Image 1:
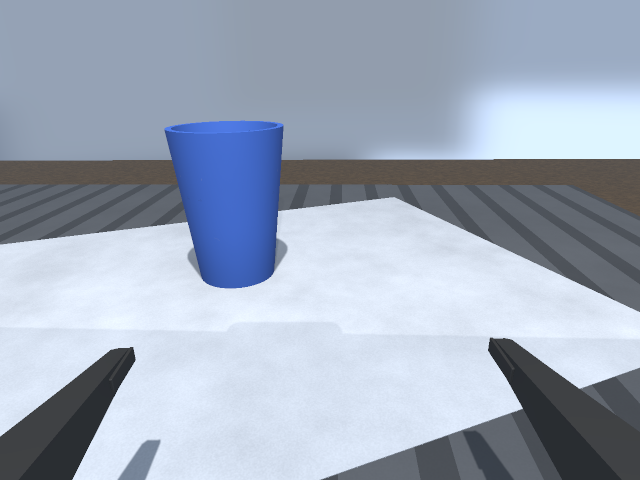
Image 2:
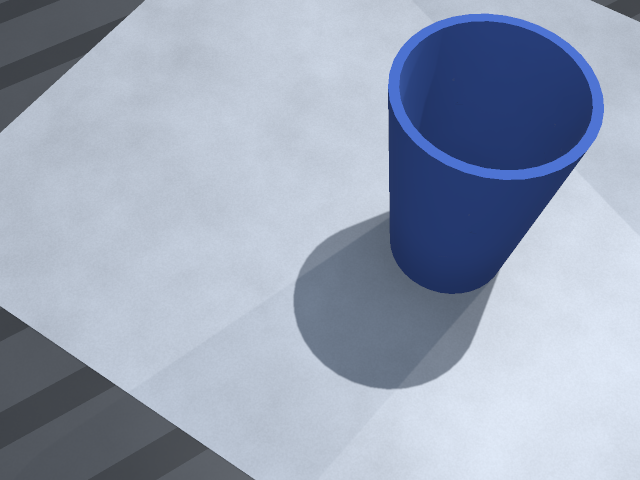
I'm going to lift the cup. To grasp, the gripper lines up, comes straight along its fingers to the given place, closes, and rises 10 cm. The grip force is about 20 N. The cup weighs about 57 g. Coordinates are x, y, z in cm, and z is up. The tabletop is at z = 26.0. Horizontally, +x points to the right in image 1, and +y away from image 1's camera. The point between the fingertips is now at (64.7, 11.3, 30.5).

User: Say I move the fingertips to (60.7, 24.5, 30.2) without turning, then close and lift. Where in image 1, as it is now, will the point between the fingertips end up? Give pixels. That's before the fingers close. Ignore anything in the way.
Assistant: (248, 219)

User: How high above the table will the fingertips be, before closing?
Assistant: 4.2 cm

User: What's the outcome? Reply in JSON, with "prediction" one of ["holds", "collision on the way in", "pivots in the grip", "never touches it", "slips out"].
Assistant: {"prediction": "slips out"}

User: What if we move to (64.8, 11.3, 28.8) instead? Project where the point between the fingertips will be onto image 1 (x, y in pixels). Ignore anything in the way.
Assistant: (315, 394)

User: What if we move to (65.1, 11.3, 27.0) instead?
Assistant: (326, 441)

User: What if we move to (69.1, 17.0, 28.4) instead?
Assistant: (414, 310)

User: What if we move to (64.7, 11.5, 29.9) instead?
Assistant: (313, 361)
